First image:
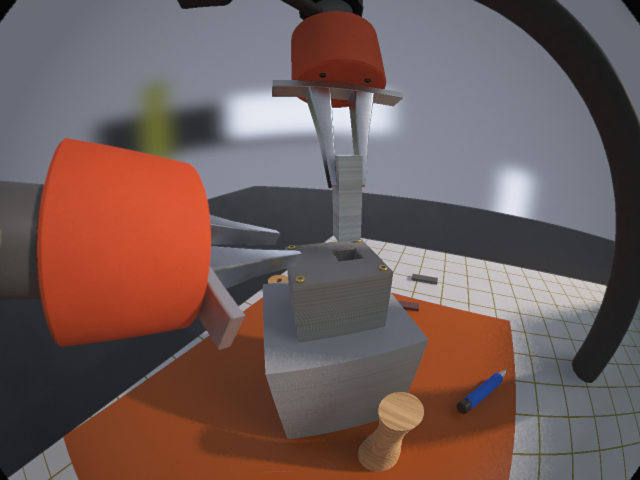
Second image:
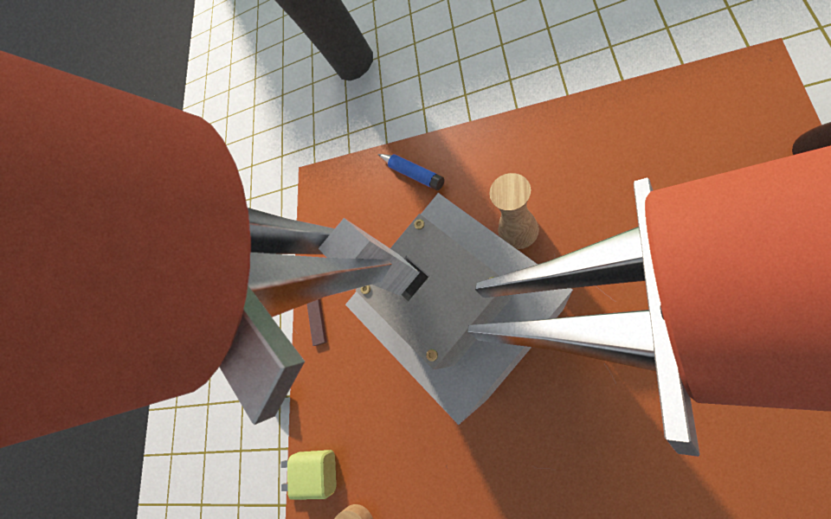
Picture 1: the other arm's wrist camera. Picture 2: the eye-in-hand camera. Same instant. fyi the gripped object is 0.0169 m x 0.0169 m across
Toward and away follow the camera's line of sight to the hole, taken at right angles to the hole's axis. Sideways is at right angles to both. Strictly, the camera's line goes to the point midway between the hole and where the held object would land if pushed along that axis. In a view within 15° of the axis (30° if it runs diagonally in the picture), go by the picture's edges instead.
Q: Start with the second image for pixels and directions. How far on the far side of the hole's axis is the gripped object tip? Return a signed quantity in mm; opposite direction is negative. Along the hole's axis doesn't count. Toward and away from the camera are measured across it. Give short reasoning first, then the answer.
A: The second image: leading end at (399, 274), hole at (407, 279)
The first image: leading end at (346, 237), hole at (347, 254)
Let g be the gap along the axis, d the offset away from the second image's camera, and s the offset downward in the second image
s ≈ -0.2 mm
In the second image it looks 4.8 mm out along the axis: 0.4 g + 0.92 d = 4.8
In the first image it looks 12.8 mm out along the axis: 0.9 g + 0.23 d + 0.37 s = 12.8
Solving: g = 14.6 mm, d = -1.1 mm
So: -1.1
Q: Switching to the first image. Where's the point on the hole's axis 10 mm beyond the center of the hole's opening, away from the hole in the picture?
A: (347, 242)
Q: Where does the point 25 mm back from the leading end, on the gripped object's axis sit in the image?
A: (346, 205)
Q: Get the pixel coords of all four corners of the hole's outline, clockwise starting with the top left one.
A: (332, 250), (354, 248), (362, 257), (338, 260)
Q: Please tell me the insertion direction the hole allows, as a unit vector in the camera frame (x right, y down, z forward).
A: [0.03, 0.92, 0.40]
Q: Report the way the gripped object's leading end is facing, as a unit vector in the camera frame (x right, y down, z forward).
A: [0.03, 0.92, 0.40]
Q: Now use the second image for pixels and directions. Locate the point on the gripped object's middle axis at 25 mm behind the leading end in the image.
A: (381, 265)
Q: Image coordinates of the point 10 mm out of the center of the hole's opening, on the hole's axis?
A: (400, 275)
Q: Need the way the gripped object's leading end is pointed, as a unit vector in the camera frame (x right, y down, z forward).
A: [0.32, 0.25, 0.91]
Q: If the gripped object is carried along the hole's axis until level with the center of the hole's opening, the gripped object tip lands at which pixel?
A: (408, 279)
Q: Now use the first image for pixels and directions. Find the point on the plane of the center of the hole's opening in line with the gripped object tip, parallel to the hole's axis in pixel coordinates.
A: (346, 254)
